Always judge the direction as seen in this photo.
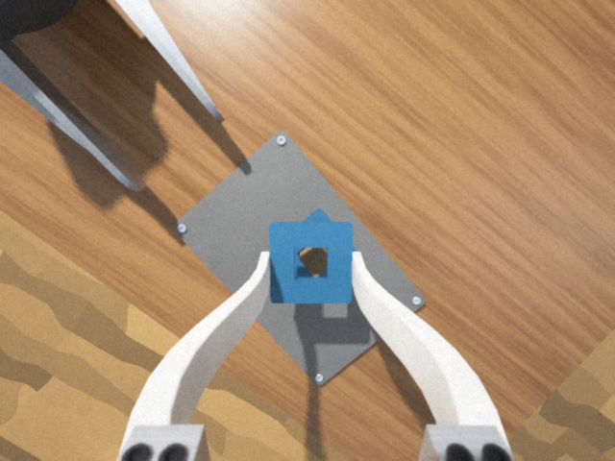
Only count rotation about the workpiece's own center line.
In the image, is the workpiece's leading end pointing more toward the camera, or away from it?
Away
